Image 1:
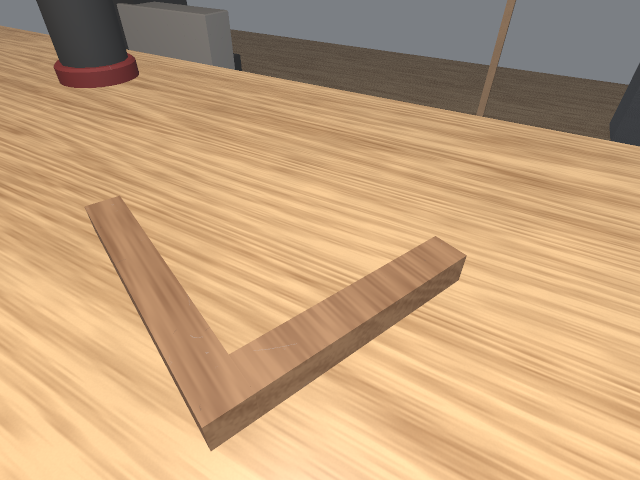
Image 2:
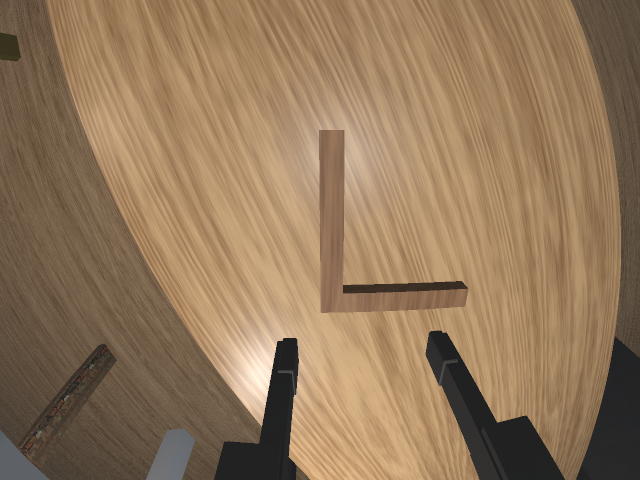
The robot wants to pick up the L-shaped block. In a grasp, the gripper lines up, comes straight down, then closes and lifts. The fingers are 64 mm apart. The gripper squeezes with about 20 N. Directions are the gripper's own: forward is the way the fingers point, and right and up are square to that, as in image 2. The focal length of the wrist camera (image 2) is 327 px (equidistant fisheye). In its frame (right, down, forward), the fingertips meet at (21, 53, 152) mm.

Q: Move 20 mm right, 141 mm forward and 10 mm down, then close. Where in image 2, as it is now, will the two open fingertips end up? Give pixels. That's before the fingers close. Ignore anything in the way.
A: (329, 260) and (400, 258)

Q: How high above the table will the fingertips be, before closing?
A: 8 mm

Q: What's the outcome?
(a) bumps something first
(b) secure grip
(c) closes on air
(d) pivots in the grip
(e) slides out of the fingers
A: a
